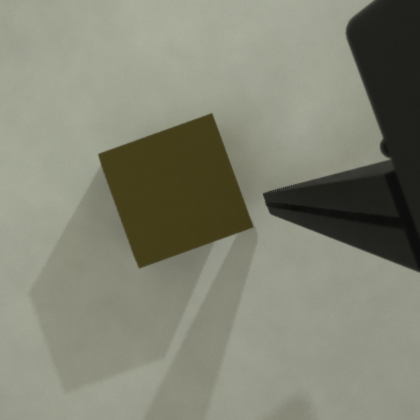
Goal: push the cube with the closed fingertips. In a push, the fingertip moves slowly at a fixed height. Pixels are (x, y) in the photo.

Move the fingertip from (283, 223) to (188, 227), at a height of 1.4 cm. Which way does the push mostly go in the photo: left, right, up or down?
left

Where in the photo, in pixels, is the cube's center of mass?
(167, 192)

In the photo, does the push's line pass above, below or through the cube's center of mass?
Below it

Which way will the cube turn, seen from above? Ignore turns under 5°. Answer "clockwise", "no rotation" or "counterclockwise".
clockwise
